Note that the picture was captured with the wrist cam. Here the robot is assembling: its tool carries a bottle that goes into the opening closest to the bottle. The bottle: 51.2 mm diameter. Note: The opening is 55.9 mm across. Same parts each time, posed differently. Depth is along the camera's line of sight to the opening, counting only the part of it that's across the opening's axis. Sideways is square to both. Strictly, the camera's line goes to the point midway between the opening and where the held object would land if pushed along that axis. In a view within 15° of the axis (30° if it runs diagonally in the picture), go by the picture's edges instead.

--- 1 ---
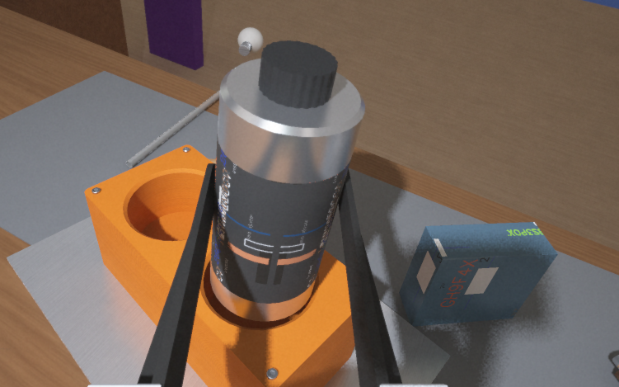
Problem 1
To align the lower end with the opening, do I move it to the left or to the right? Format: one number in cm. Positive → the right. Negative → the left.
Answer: -0.13

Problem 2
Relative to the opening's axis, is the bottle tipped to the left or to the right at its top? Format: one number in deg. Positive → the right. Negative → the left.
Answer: 3

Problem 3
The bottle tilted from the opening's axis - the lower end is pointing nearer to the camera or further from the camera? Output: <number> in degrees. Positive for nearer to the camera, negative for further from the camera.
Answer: 0

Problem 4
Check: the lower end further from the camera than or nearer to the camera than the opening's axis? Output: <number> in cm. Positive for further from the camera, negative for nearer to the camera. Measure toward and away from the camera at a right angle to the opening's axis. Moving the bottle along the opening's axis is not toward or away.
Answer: -0.22

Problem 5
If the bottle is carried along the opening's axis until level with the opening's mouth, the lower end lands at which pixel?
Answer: (262, 279)

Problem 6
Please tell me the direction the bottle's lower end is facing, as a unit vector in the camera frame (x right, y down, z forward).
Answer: [-0.16, 0.77, 0.61]

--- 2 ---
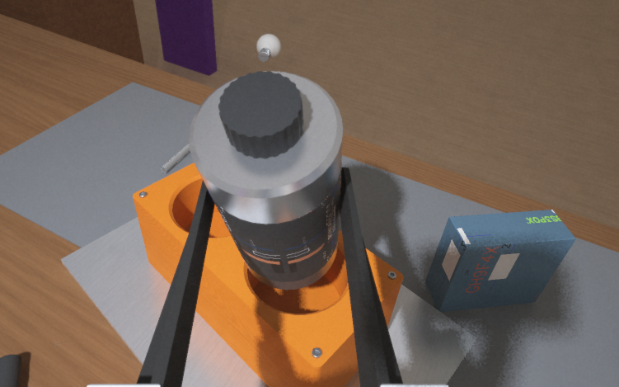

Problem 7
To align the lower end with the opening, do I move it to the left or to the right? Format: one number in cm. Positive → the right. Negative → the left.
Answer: 0.55

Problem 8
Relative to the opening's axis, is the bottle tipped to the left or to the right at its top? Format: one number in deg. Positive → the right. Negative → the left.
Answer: -5

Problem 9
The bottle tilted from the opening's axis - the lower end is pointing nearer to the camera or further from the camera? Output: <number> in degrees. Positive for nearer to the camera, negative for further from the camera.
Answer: -21

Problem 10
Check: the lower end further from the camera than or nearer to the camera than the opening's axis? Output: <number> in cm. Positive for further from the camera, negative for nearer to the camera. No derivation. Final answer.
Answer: 0.37

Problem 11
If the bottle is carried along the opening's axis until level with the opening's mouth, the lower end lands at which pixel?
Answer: (288, 260)

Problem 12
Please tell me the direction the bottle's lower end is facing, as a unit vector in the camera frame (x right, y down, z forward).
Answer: [0.05, 0.52, 0.85]

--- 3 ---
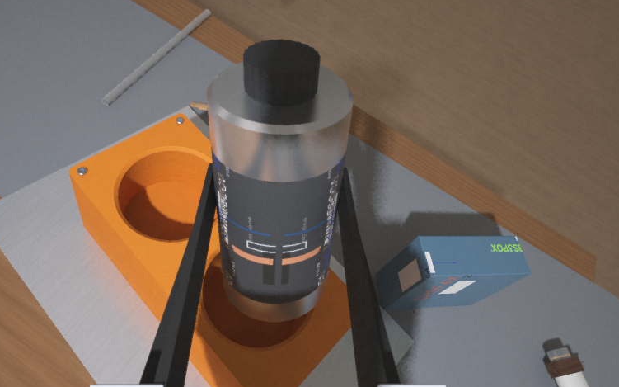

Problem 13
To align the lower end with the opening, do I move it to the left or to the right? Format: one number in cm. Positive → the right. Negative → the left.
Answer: -0.42

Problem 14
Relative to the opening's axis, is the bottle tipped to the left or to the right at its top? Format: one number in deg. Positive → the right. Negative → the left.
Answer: -18

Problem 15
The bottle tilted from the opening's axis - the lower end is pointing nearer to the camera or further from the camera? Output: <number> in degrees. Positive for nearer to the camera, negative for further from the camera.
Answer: 10

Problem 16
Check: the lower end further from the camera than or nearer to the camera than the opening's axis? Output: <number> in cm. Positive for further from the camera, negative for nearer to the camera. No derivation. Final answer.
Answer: 0.57

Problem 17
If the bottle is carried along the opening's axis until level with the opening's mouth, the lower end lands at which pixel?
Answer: (271, 283)

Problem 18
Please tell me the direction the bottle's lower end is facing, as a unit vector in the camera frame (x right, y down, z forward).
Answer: [-0.06, 0.78, 0.62]

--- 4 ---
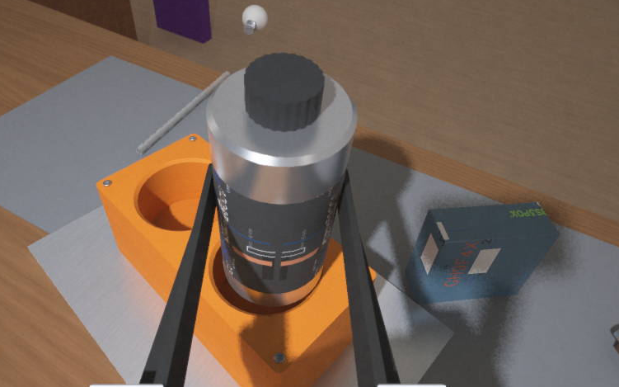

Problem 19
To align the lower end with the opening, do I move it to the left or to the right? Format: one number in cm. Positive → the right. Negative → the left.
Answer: -0.35

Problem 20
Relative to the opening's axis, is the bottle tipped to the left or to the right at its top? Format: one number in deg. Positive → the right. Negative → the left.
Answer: 1

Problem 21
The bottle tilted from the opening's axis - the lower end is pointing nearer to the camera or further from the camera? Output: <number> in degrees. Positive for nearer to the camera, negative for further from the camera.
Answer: -6

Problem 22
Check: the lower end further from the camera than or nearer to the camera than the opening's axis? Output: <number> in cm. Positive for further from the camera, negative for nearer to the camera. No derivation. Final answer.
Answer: -0.06

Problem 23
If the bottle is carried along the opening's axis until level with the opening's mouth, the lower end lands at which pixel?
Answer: (273, 263)

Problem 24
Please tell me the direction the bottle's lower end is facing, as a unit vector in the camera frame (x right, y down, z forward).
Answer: [-0.08, 0.66, 0.75]

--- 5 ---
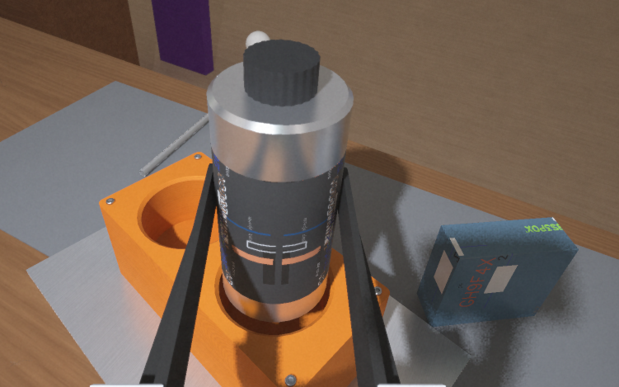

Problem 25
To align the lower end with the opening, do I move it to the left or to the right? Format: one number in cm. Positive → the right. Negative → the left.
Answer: 0.00

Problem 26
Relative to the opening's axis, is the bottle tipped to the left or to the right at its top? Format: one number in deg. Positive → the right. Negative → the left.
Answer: 0

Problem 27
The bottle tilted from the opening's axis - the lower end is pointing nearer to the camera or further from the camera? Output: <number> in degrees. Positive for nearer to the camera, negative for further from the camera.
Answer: 0

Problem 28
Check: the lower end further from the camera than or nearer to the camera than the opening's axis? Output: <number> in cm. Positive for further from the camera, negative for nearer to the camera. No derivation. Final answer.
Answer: 0.00

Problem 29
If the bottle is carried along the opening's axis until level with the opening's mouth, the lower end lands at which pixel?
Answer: (275, 280)

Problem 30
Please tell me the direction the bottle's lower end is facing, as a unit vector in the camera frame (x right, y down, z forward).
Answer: [-0.06, 0.78, 0.62]
